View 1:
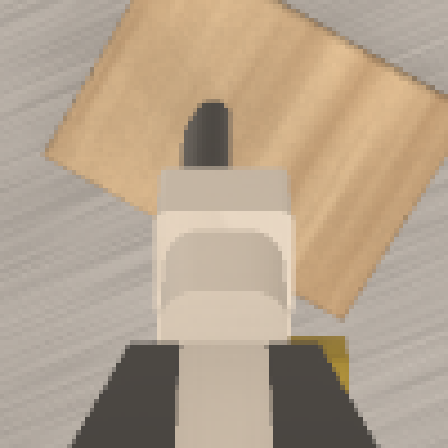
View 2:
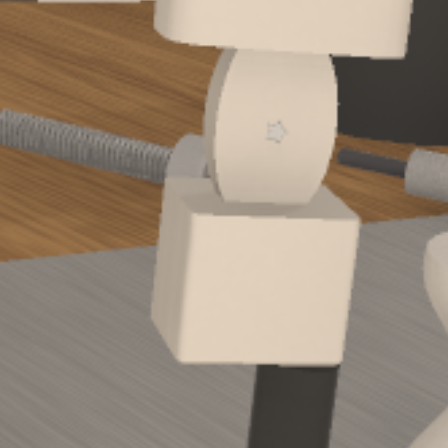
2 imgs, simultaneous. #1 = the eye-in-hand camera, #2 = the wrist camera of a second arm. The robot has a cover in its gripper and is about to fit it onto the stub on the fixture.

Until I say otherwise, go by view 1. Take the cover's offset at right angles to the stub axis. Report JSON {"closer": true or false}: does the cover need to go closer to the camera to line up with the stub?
{"closer": false}
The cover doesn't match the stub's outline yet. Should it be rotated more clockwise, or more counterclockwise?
It should be rotated more clockwise.
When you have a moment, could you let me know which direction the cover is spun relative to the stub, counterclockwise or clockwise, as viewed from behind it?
Counterclockwise
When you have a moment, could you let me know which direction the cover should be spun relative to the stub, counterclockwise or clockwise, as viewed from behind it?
Clockwise
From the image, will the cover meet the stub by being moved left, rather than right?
Yes
